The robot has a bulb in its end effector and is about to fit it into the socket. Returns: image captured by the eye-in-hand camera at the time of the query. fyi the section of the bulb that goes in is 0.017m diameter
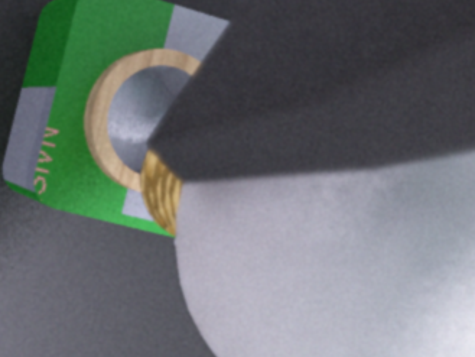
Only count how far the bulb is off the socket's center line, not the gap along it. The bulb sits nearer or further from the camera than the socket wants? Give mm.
Nearer, 4.9 mm.

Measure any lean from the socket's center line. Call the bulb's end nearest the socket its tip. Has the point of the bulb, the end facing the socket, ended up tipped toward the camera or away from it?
Toward the camera

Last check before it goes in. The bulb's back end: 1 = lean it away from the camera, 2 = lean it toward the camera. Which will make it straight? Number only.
2

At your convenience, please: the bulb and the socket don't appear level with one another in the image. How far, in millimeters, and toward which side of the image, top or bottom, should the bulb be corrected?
Toward the top, 7.1 mm

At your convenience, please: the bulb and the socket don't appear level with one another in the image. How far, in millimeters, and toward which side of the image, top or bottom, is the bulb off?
Toward the bottom, 7.1 mm

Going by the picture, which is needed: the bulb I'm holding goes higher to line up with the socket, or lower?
higher

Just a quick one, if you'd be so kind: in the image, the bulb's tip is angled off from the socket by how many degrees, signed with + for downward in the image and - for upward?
-4°

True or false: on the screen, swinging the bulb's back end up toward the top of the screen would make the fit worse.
False

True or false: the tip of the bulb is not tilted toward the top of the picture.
False
